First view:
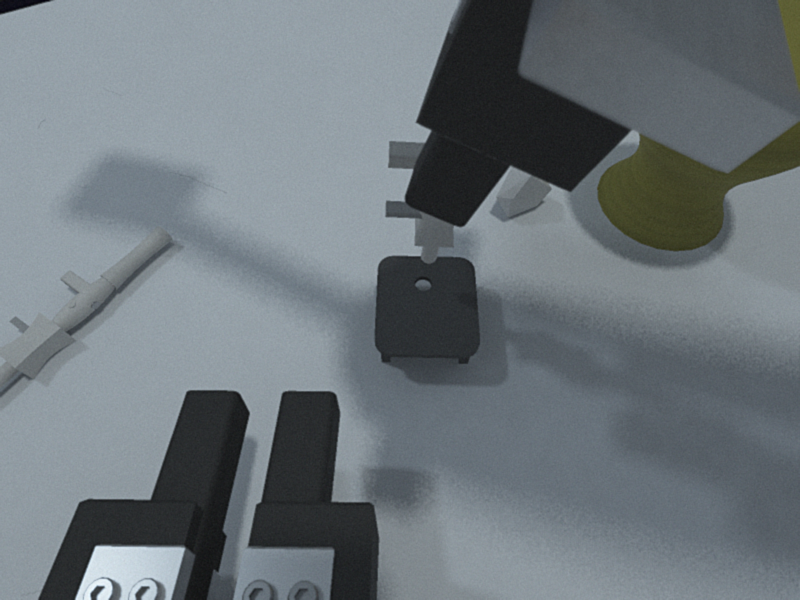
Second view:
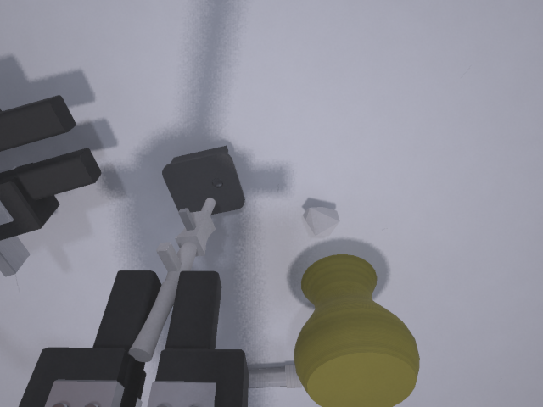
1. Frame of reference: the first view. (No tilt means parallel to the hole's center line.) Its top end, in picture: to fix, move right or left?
left
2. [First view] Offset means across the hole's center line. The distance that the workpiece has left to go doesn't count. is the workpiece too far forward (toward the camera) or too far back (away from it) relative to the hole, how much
too far forward, 1.0 mm
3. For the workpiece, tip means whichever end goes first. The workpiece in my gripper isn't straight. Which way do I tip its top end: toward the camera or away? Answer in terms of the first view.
Away from the camera.
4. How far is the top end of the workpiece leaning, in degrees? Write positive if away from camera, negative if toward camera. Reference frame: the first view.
-7°
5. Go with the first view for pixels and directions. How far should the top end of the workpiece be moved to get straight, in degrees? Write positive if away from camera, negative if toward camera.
+7°
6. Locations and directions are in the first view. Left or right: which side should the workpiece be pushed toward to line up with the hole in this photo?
left
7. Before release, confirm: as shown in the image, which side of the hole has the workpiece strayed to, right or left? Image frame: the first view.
Right
